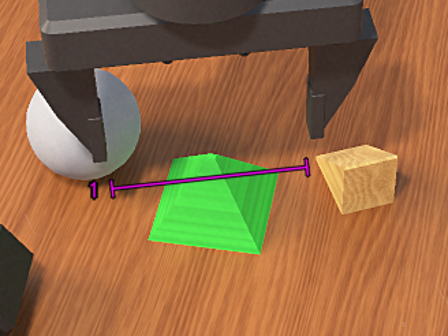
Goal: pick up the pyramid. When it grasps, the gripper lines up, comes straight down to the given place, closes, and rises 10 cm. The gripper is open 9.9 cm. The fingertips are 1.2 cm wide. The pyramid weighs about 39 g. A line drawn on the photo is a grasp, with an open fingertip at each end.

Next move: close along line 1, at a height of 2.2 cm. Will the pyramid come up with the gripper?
No.
